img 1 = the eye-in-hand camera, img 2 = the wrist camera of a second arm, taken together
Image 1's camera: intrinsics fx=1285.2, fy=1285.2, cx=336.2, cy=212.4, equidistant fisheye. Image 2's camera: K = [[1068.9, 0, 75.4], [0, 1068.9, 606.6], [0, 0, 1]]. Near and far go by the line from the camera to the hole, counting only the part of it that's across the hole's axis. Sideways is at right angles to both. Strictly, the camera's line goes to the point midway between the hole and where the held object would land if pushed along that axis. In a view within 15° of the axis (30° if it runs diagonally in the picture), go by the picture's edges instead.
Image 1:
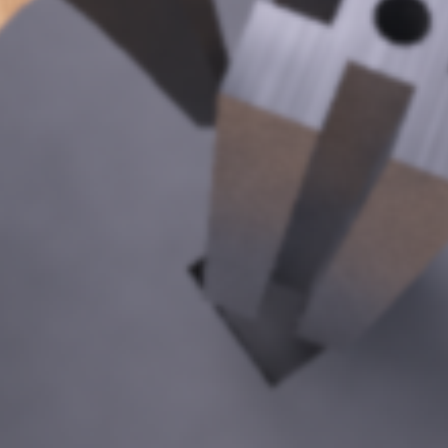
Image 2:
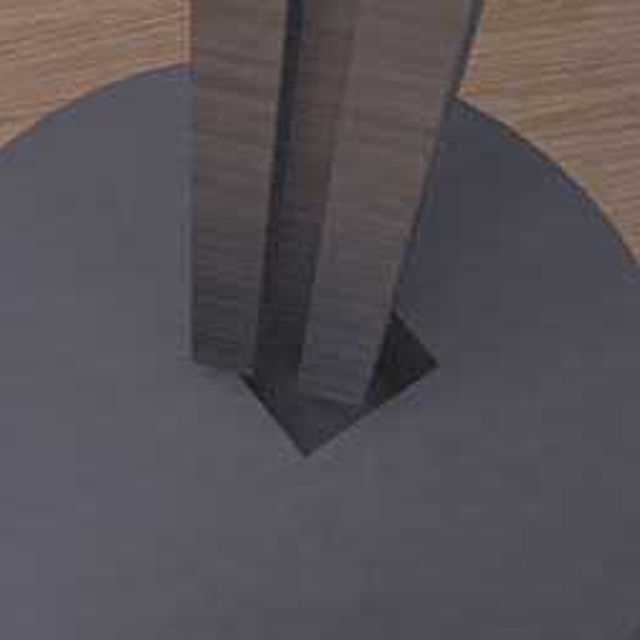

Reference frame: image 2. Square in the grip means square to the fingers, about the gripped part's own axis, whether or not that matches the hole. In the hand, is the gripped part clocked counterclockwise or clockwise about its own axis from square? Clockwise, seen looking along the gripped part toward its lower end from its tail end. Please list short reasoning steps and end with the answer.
Across its lower end, its midline runs from x=218, y=293 to x=385, y=335
Square in the fingers, that would run from x=214, y=317 to x=388, y=311
So it's rolled about 20° clockwise
So: Clockwise
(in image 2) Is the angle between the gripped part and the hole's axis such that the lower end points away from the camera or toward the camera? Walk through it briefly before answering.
Lower end at x=300, y=314
50 mm back along its center line: x=336, y=77
If it were straight, that would be at x=372, y=120
The difference has a component of 32.8 px away from the camera
At about 6.63 px/mm, that's 32.8 / 6.63 = 4.9 mm
Its tail end leans asin(4.9 / 50) = 6° that way, so its lower end points toward the camera
So: Toward
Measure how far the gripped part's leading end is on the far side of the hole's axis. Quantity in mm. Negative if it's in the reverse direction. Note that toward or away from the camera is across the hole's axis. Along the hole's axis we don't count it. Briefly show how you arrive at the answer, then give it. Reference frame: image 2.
Lower end at x=300, y=314, hole at x=319, y=346
Gap along the axis ≈ 7.2 mm
Pushed straight in, it lands at x=293, y=334
Its miss has a component of 3.0 px away from the camera
Scale that way ≈ 5.04 px/mm
Offset = 3.0 / 5.04 = 0.6 mm
So: 0.6
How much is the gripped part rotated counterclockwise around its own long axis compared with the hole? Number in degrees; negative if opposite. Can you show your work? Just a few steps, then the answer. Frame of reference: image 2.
Across its lower end, its midline runs from x=218, y=293 to x=385, y=335
Matched to the hole, that would run from x=247, y=260 to x=357, y=371
So it's rolled about 34° counterclockwise
So: 34
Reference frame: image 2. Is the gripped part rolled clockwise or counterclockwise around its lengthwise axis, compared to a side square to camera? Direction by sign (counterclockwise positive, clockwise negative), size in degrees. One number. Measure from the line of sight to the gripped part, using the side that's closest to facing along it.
-10
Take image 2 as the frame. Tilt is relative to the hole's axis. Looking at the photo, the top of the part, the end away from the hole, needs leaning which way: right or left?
right
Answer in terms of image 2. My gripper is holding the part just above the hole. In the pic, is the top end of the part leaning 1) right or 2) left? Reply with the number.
2
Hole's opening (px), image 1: x=288, y=284
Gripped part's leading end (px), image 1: x=299, y=257
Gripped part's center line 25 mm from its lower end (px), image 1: x=311, y=229
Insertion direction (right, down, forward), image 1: [0.03, 0.15, 0.99]
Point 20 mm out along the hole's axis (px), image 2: x=345, y=289
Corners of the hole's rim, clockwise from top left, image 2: x=201, y=329, x=333, y=241, x=440, y=365, x=305, y=458
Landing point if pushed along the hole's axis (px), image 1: x=301, y=261
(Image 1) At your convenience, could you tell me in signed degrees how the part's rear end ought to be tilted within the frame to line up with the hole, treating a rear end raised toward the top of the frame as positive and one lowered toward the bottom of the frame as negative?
-5°
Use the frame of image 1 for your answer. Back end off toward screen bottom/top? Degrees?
Toward screen top, 5°
